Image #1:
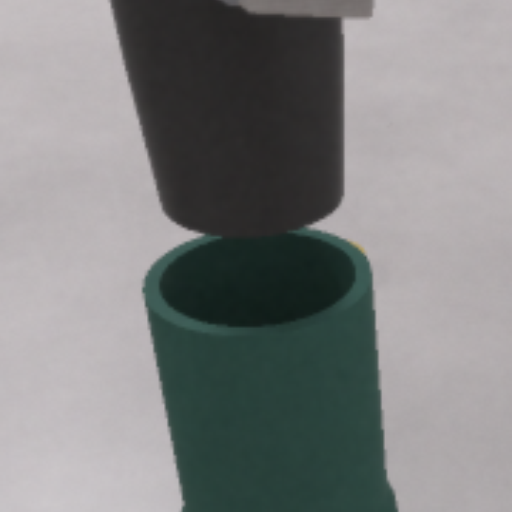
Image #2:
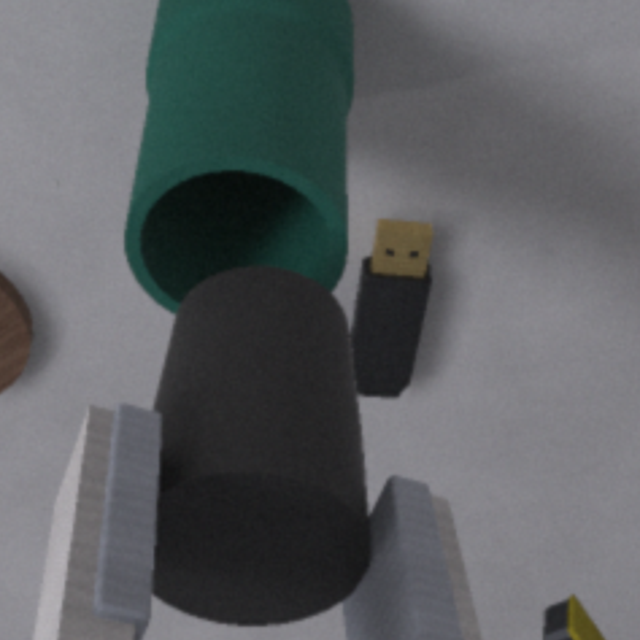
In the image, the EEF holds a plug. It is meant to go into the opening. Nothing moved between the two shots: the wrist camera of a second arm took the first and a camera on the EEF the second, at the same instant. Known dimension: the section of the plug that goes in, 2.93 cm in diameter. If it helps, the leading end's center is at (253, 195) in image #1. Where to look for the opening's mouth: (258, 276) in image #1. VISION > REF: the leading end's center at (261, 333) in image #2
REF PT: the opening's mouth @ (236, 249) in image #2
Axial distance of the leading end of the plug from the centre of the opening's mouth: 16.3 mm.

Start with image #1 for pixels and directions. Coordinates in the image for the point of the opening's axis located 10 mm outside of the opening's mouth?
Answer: (251, 218)
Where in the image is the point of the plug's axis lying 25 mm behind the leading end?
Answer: (231, 24)
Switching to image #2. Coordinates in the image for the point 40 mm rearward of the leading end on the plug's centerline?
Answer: (249, 545)
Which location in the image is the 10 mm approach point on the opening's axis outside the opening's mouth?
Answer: (232, 290)
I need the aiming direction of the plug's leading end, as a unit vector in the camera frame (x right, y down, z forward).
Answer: [0.00, -0.67, 0.74]
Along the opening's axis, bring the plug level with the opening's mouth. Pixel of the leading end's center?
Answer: (265, 264)
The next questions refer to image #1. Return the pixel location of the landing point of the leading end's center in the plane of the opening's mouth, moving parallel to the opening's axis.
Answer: (265, 293)
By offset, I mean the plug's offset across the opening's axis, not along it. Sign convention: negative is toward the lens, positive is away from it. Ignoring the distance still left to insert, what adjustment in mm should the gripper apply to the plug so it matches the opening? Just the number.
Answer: 5.4
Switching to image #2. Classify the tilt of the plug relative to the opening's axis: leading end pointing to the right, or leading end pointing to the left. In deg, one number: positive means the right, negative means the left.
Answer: 0
